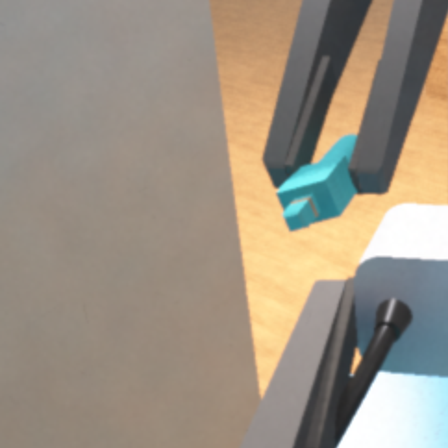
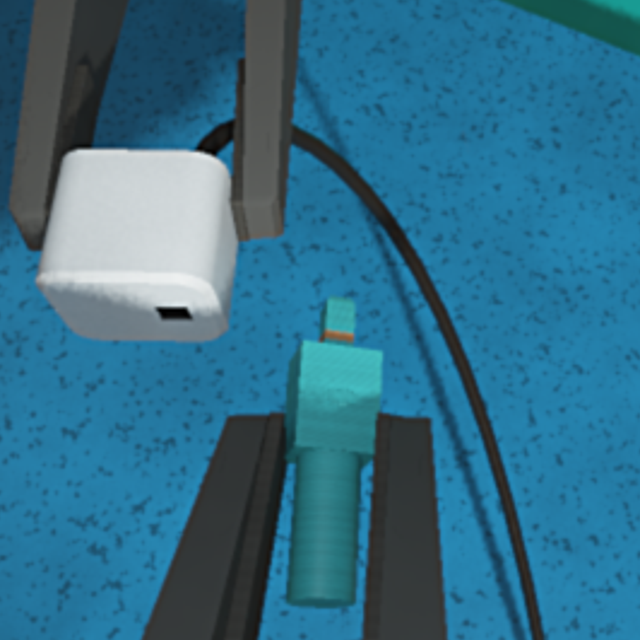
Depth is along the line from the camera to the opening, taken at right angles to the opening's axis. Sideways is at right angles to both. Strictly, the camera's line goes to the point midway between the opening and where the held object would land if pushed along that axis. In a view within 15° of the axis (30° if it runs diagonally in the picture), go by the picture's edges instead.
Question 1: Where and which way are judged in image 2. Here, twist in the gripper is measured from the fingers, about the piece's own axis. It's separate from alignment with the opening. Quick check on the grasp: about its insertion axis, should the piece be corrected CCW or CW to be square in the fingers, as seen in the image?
CCW

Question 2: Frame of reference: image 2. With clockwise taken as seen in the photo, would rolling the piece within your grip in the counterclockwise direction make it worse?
No

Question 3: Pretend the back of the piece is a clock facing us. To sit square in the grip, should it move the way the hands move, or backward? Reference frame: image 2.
It should move backward, 19°.

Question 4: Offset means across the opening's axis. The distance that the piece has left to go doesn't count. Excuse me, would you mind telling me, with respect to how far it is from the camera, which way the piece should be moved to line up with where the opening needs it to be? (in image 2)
Farther from the camera

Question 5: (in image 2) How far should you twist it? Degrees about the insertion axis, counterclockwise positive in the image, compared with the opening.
+19

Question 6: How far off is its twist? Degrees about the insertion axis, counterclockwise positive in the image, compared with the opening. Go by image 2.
-19

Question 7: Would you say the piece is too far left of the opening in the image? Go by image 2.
No

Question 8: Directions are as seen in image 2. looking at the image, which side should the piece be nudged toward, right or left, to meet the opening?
left

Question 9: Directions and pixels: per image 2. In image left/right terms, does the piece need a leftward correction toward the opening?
Yes
